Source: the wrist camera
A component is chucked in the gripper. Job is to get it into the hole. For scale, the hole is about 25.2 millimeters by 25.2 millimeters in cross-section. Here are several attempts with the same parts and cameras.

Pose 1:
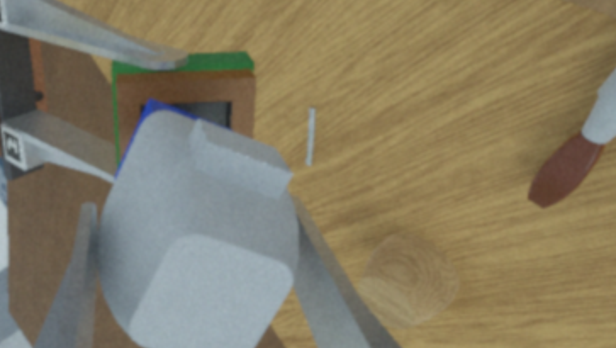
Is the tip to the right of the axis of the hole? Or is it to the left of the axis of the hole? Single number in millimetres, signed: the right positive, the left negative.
-4.1

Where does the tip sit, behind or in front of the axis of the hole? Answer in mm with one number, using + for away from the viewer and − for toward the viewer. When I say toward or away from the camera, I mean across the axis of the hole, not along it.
-4.5

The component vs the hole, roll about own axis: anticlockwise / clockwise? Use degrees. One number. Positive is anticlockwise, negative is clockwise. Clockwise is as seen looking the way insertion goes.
-25

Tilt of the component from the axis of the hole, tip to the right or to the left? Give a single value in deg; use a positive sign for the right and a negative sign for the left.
-2

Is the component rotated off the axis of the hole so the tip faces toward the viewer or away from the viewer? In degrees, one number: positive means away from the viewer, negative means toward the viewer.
1

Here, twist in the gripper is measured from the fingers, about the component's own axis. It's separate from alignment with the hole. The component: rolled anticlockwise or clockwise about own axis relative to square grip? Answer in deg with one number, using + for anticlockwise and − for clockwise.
-25

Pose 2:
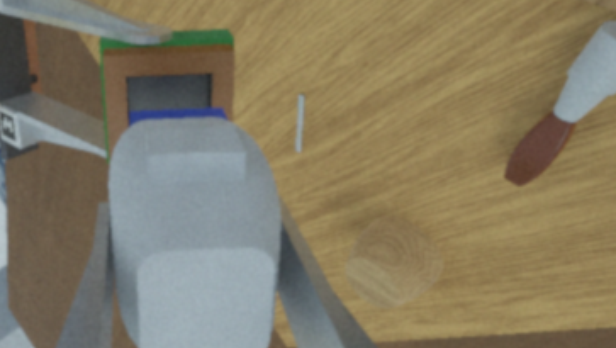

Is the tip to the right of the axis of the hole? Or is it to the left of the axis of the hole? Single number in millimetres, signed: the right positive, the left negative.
0.0

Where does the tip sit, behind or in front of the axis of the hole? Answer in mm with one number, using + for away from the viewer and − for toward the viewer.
0.0

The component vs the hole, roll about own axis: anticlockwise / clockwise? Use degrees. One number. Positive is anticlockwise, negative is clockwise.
0

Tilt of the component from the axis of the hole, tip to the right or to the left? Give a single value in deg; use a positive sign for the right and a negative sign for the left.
0

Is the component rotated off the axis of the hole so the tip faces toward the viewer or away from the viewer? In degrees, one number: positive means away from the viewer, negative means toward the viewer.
0

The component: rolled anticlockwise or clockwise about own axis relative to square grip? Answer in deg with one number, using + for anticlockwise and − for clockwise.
0

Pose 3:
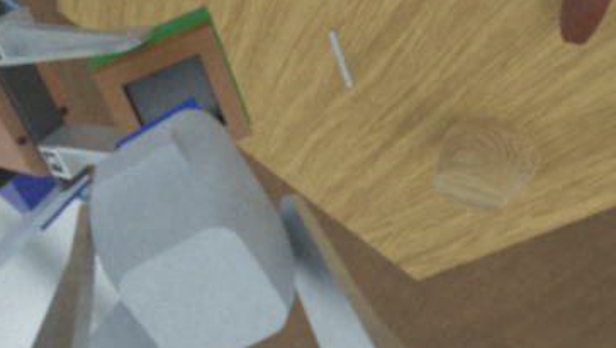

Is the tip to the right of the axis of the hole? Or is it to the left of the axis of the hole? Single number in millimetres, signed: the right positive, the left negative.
-2.1

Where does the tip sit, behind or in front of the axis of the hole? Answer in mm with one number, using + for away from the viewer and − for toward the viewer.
1.7

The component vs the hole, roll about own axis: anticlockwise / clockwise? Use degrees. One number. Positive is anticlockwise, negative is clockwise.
9

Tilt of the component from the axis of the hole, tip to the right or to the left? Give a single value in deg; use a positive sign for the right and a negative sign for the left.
0

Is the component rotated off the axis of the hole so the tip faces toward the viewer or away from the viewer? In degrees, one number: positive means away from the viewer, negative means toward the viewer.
2

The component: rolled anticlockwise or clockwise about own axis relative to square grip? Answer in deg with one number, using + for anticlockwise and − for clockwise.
31

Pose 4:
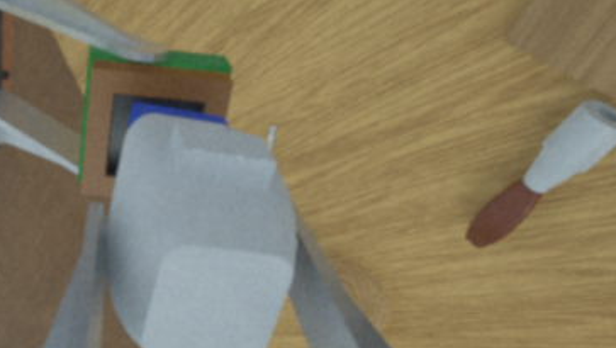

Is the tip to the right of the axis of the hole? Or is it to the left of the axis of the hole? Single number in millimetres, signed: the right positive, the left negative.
3.5

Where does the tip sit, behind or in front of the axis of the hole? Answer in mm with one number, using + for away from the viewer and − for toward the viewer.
-1.6

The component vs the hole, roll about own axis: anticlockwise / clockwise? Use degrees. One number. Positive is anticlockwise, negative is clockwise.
-5

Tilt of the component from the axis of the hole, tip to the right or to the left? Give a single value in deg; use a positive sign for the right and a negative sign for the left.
-2

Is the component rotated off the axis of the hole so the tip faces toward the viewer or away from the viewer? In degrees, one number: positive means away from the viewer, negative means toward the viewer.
-1

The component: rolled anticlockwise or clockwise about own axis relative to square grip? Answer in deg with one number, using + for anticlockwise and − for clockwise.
-14

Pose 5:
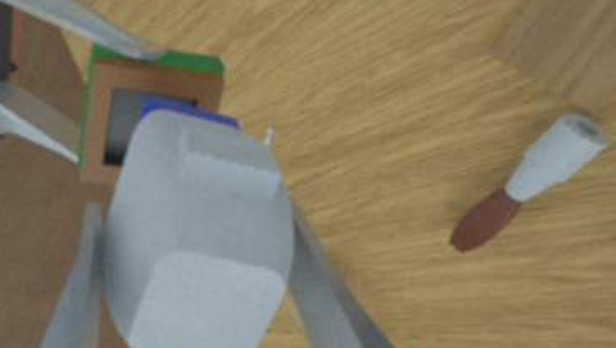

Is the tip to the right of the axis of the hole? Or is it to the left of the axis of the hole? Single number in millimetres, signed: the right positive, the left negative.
7.6

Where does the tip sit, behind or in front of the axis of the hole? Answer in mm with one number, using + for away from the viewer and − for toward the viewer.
-5.0

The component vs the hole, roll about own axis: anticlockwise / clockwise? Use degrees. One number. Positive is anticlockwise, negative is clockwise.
-7

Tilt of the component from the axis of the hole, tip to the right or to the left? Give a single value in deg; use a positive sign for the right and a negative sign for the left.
1

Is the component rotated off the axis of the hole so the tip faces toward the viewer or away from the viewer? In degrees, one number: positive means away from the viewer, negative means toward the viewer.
-2

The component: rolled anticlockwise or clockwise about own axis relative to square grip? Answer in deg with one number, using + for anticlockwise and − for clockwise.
-18

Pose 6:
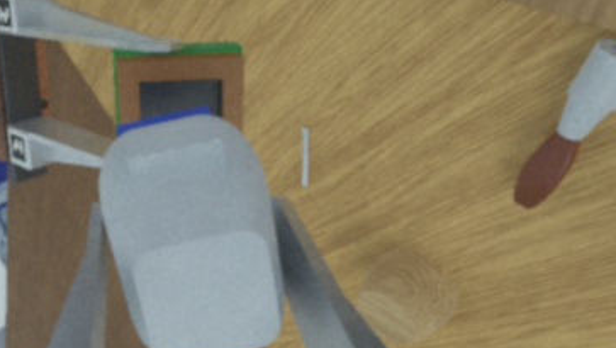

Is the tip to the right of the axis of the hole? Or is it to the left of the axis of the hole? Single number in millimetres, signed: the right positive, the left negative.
-5.5

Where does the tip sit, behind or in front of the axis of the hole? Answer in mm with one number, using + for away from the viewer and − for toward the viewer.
0.1

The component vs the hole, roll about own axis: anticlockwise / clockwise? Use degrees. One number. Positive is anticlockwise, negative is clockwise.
10

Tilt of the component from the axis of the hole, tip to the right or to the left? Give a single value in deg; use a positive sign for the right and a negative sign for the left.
-1

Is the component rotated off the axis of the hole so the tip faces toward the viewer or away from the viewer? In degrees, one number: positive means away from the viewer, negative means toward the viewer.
-4

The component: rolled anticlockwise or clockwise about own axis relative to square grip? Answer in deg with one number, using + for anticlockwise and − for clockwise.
10

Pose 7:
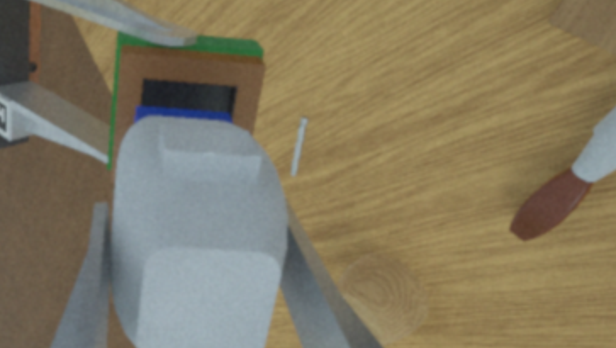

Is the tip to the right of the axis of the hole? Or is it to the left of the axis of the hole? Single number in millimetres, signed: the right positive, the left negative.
-3.2

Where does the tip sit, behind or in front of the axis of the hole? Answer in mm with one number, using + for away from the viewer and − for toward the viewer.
2.4

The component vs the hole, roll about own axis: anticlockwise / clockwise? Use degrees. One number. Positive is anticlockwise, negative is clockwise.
0

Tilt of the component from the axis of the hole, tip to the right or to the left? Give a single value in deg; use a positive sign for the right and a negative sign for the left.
-1

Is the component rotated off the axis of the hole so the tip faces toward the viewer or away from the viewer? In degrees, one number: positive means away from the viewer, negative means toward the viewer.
0

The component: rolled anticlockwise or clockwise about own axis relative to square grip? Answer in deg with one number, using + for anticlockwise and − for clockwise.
-7
